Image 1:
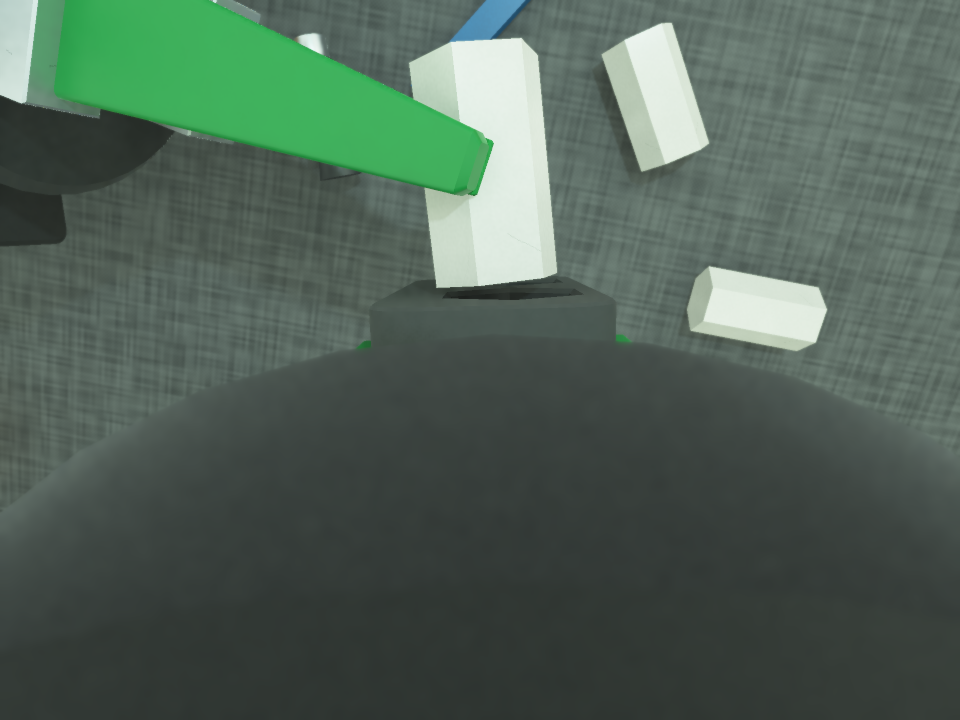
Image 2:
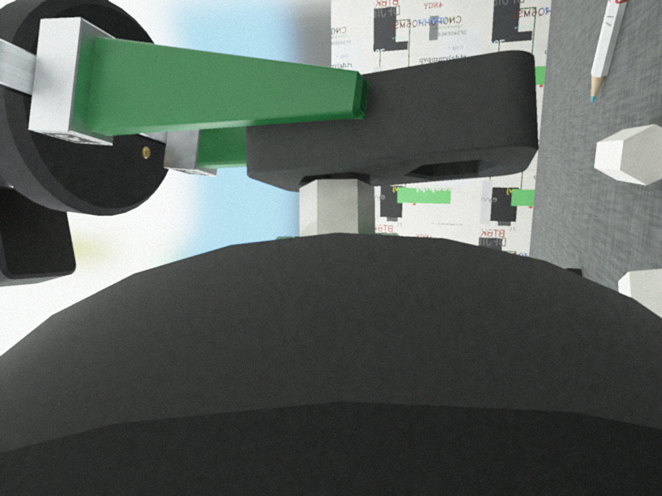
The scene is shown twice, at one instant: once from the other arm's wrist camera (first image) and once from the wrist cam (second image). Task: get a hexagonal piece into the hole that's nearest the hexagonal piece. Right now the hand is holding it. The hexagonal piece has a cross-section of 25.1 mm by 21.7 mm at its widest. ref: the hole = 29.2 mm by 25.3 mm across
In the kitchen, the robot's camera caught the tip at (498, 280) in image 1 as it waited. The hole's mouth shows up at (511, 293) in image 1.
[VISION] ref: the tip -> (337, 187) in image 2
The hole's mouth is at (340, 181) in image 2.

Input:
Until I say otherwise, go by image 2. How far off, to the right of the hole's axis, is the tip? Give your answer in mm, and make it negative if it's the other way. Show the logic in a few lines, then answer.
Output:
Tip at (337, 187), hole at (340, 181)
Gap along the axis ≈ 2.7 mm
Pushed straight in, it lands at (336, 179)
Its miss has a component of 3.4 px to the left
Scale that way ≈ 2.96 px/mm
Offset = 3.4 / 2.96 = 1.1 mm
Final answer: -1.1

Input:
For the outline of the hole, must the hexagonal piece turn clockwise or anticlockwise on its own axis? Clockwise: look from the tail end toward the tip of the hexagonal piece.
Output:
anticlockwise

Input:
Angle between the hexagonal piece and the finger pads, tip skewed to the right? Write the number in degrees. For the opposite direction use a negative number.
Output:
1

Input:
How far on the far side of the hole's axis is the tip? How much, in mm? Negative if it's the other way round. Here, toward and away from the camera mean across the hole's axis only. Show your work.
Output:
Image 2: tip at (337, 187), hole at (340, 181)
Image 1: tip at (498, 280), hole at (511, 293)
Let g be the gap along the axis, d the offset away from image 2's camera, and s the offset to the right in image 2
s ≈ -1.1 mm
In image 2 it looks 2.2 mm out along the axis: 0.98 g + 0.18 d = 2.2
In image 1 it looks -2.7 mm across the axis (right is positive): 0.96 d + 0.26 s = -2.7
Solving: g = 2.7 mm, d = -2.5 mm
Final answer: -2.5

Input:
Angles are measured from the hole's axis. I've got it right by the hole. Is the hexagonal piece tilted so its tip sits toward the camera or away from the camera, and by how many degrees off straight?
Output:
Tip away from the camera, 5°

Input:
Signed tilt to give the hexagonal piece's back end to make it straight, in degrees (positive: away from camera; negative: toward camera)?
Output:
+5°
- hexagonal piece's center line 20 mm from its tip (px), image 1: (487, 178)
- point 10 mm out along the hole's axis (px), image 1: (510, 243)
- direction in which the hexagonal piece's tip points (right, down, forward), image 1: [0.11, 0.98, 0.17]
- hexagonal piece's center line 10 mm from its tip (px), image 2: (337, 217)
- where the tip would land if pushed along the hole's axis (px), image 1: (498, 293)

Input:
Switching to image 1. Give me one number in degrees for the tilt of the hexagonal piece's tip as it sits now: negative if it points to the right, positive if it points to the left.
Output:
-5°

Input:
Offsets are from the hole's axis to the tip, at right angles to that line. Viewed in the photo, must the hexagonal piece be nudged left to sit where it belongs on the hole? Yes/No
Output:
No

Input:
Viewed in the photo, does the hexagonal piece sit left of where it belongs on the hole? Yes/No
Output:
Yes
